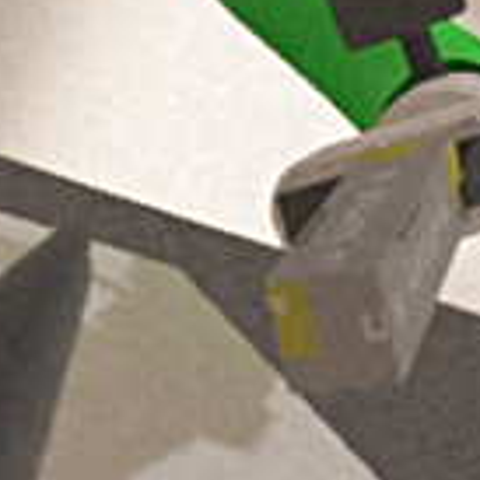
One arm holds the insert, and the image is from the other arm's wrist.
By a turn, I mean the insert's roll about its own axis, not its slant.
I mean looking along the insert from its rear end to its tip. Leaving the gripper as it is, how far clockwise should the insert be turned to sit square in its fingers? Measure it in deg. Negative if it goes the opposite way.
7

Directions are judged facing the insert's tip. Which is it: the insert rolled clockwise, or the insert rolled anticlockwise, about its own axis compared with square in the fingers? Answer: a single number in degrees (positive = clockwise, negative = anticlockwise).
7
